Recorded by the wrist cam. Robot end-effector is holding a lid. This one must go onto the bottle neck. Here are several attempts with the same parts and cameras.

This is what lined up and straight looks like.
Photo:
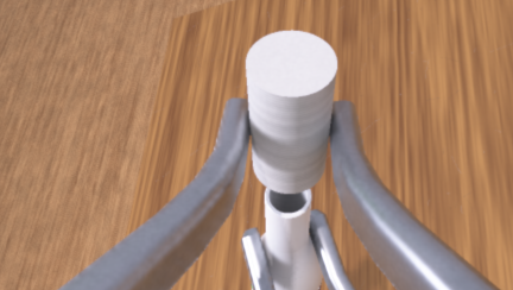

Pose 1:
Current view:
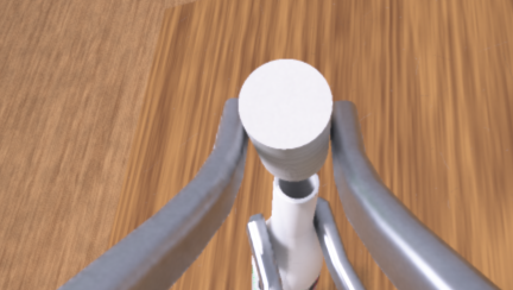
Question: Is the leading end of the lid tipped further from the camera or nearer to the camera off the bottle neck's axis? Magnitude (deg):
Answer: further, 21.2 deg
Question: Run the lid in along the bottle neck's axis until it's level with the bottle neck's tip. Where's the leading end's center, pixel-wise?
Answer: (290, 179)

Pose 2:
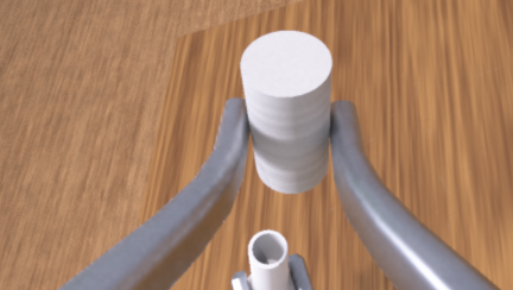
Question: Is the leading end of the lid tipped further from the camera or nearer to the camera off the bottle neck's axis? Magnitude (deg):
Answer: 0.0 deg
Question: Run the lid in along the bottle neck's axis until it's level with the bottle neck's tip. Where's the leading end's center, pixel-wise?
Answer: (291, 249)

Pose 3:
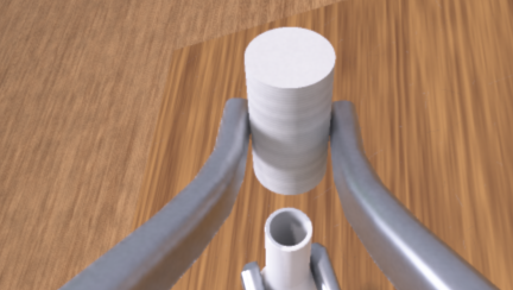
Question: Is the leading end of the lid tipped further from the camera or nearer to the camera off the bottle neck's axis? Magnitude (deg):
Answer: further, 0.1 deg
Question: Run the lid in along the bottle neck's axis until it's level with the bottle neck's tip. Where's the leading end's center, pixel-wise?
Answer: (288, 211)

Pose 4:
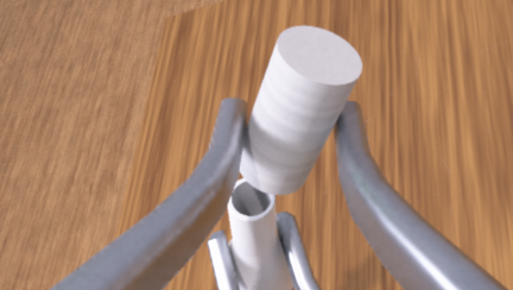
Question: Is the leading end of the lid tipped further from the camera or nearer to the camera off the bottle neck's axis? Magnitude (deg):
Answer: nearer, 5.8 deg
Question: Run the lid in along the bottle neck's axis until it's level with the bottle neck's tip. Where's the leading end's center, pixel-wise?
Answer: (273, 194)

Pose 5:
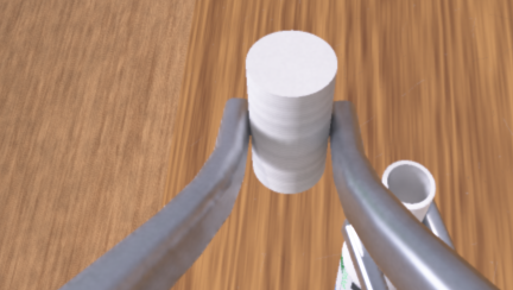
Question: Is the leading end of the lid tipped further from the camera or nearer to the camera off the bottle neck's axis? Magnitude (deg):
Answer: nearer, 5.0 deg
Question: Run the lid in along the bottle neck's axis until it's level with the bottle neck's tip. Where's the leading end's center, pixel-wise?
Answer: (289, 165)

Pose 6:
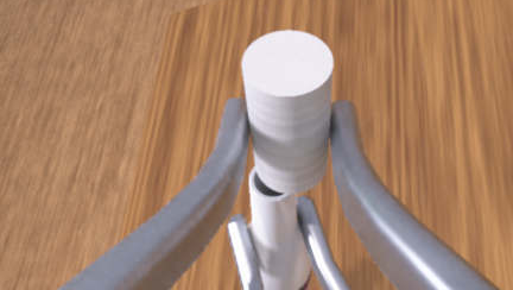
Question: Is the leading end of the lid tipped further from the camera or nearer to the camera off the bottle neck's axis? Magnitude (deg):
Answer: nearer, 0.2 deg
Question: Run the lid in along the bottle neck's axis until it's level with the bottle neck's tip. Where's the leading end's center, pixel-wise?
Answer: (290, 183)

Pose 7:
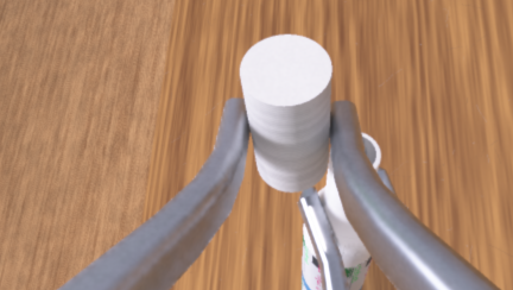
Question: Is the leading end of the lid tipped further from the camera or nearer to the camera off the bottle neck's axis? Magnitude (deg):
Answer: nearer, 0.9 deg
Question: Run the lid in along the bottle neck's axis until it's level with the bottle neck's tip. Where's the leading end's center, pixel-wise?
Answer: (292, 160)
